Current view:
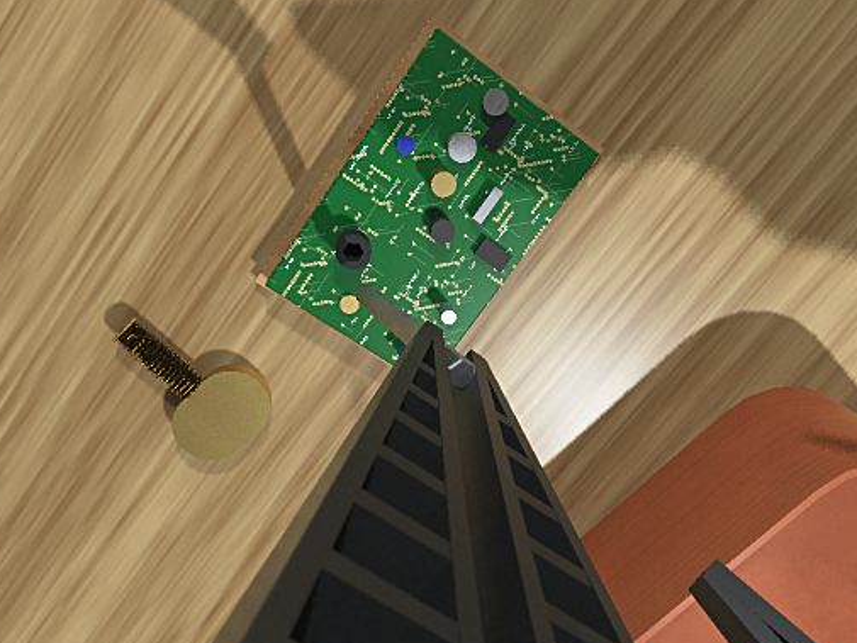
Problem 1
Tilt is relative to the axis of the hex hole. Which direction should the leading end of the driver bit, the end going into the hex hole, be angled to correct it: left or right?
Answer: right

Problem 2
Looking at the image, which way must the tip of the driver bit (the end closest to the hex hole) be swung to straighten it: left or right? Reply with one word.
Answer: right

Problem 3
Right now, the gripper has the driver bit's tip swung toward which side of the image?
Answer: Left

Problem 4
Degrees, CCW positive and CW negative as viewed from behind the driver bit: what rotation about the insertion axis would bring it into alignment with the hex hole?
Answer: 23.7°

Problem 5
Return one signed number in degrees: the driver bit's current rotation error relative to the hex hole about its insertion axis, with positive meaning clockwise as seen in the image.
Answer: 23.7

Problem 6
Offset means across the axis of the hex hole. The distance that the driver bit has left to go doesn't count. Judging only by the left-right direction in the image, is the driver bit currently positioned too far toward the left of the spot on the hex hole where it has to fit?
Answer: No

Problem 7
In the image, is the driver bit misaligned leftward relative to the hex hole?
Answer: No

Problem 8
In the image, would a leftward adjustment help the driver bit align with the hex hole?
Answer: Yes

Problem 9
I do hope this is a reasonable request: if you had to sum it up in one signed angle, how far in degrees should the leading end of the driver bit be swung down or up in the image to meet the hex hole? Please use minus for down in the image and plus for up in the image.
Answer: +4.9°

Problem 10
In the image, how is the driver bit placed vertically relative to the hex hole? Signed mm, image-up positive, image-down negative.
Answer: -8 mm

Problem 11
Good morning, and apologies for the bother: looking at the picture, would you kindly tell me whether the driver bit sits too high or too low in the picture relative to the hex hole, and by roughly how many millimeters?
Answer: Too low, by 8 mm

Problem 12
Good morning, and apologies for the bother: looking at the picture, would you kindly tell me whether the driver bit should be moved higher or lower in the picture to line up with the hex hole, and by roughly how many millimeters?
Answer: Higher, by 8 mm
